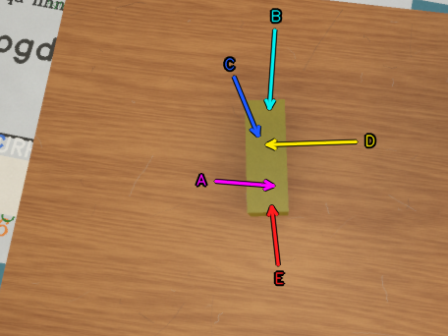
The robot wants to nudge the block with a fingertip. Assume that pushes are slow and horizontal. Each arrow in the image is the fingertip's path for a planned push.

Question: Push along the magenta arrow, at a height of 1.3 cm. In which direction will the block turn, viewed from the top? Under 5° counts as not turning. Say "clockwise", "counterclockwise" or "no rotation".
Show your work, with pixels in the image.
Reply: The push goes from [215, 181] to [272, 185].
In the image, it goes mostly right.
The center of mass is at [267, 159].
The push's line passes below the center of mass.
Pushing right, below the center of mass, turns it counterclockwise.
Answer: counterclockwise
